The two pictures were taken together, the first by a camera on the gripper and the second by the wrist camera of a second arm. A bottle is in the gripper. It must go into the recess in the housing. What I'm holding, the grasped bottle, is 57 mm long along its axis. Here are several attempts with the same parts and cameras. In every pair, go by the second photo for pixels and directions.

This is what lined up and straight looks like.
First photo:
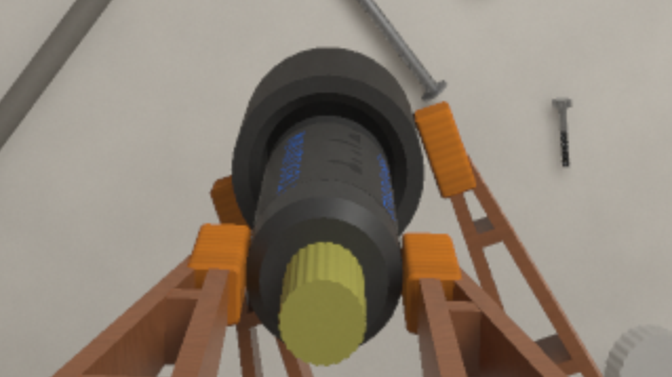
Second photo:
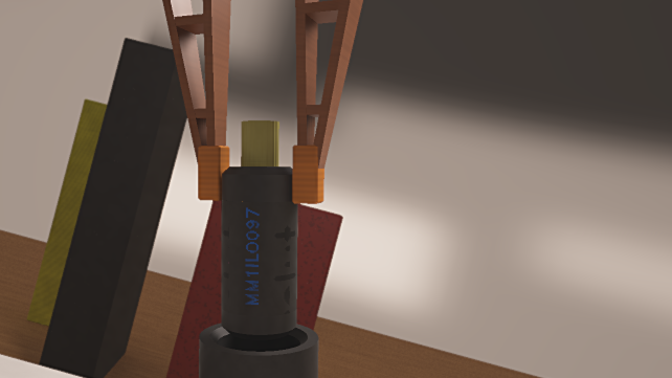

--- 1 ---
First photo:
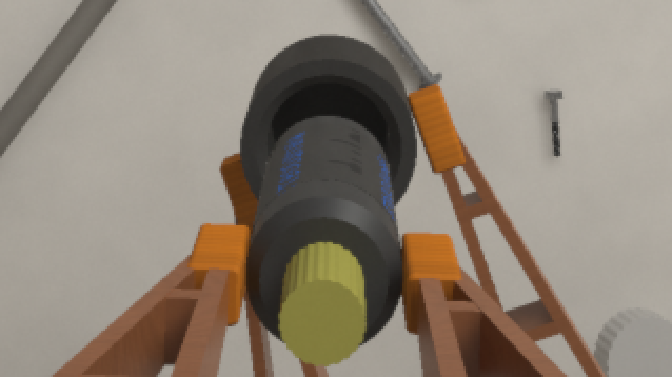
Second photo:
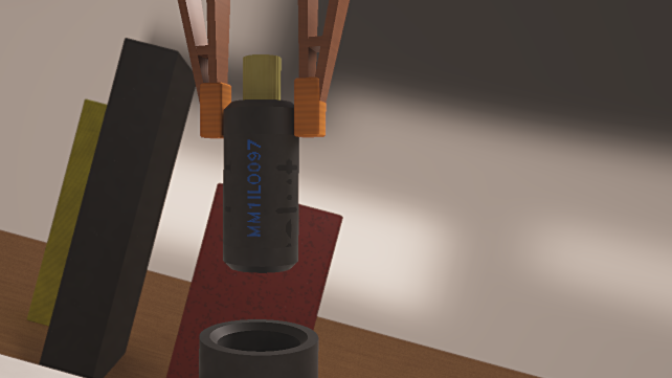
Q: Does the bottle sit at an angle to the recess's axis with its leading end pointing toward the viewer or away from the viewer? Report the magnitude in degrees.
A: 0 degrees
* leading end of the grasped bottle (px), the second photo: (260,267)
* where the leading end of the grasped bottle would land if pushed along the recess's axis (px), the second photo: (260,334)

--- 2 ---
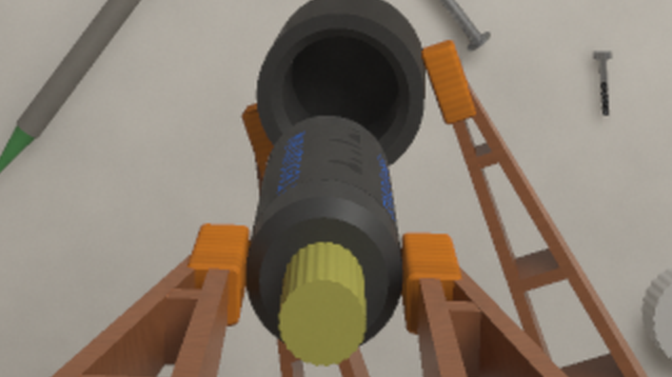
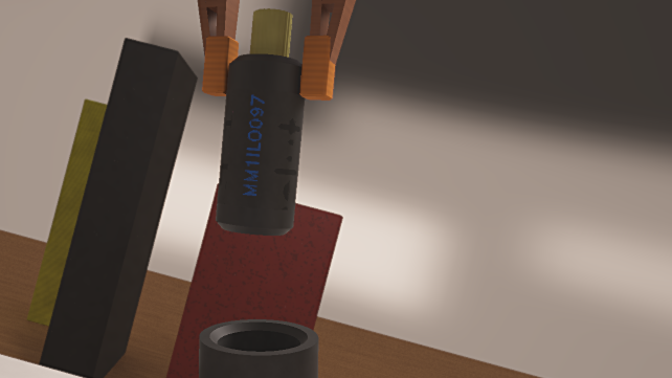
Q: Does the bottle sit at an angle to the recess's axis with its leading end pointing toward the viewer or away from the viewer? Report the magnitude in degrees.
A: 0 degrees
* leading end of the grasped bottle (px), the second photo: (253,230)
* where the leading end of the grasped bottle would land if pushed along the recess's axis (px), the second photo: (253,340)
